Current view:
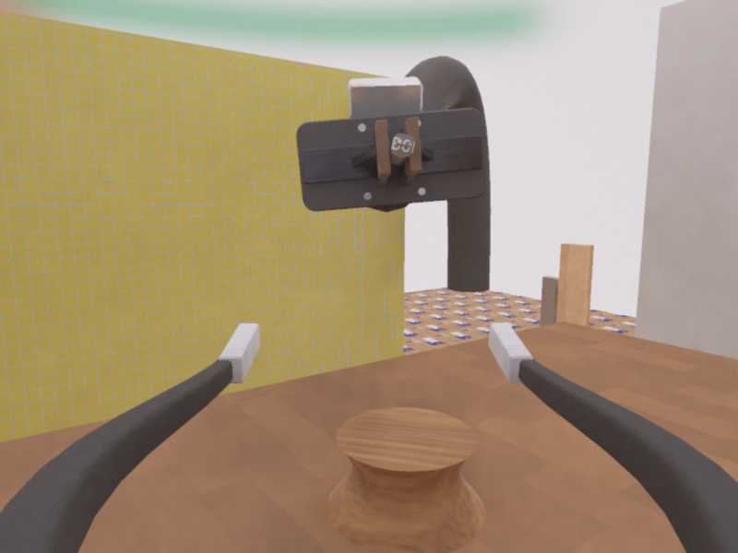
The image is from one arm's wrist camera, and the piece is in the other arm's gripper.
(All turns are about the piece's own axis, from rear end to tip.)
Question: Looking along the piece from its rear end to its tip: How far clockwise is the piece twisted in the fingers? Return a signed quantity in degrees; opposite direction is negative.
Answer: -17.3
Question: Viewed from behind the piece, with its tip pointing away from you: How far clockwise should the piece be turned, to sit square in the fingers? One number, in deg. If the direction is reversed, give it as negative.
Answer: +17.3
